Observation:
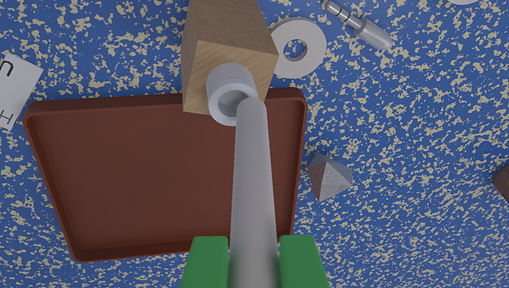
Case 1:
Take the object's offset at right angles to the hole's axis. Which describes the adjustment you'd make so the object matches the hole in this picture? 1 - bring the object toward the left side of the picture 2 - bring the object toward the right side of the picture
1
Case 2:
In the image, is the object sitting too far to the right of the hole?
Yes
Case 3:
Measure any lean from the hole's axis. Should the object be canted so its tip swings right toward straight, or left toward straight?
Left
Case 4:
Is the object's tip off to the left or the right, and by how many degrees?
The right, 6°
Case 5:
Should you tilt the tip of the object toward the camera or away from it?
toward
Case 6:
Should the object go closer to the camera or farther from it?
Closer
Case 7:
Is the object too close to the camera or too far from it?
Too far
